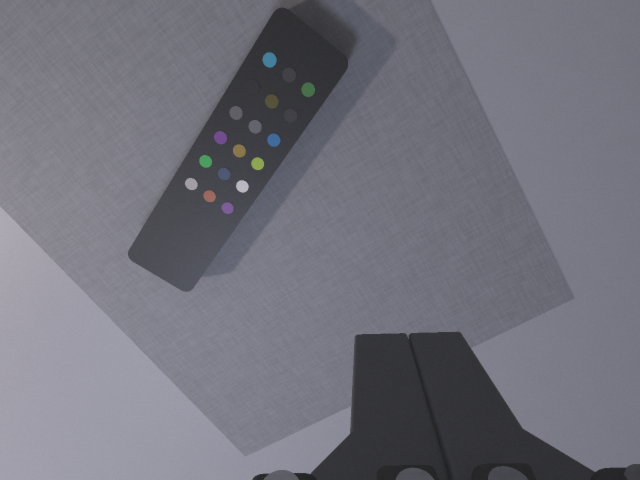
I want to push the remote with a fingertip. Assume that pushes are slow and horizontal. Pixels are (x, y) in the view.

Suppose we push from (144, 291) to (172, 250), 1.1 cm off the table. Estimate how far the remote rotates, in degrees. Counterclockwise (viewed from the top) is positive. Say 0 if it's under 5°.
0
